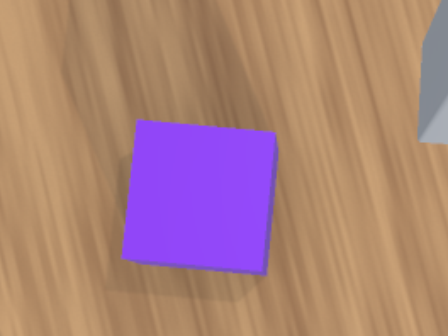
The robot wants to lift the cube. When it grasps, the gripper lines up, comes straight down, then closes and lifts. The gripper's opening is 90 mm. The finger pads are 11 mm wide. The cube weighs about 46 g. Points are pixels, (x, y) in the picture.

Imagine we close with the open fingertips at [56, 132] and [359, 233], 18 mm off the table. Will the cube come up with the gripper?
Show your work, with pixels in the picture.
Way in: clear.
The fingers overlap it by 19 mm from their tips.
Width at the pads: 40 mm
Once gripped, the pads press on it about 15° from head-on.
Weight: about 46 g
Center of mass: [205, 201], 5 mm horizontally from the middle of where it's gripped
The pads can hold that.
Answer: Yes.
